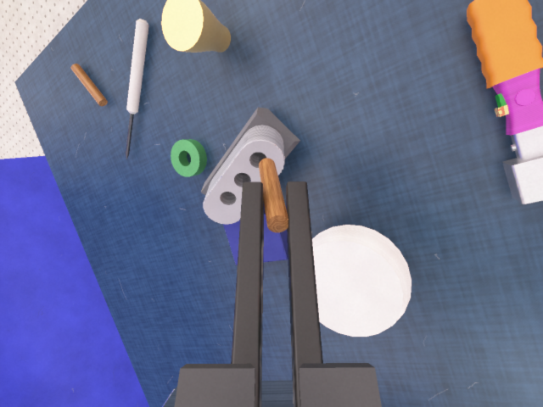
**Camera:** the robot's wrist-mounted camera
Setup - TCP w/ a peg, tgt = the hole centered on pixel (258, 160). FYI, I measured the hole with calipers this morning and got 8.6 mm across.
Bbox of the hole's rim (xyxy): [249, 152, 267, 168]
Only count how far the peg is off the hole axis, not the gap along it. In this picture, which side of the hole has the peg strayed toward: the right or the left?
It has strayed toward the right.
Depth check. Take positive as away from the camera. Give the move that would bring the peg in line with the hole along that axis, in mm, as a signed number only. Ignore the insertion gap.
+9
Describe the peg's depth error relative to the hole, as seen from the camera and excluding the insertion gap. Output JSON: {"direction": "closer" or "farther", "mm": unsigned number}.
{"direction": "closer", "mm": 9}
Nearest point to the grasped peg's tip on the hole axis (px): [256, 183]
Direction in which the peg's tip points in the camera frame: [-0.10, -0.57, 0.81]
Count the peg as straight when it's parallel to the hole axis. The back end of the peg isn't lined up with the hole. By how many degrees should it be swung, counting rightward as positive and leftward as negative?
-6°
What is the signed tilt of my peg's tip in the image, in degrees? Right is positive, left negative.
-6°
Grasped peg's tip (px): [266, 165]
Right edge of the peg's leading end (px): [275, 165]
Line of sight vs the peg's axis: 28°
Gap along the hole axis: 22 mm
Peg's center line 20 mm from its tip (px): [272, 192]
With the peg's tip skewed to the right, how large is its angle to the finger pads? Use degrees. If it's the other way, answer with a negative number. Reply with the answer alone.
-6
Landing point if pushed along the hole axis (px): [267, 143]
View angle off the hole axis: 27°
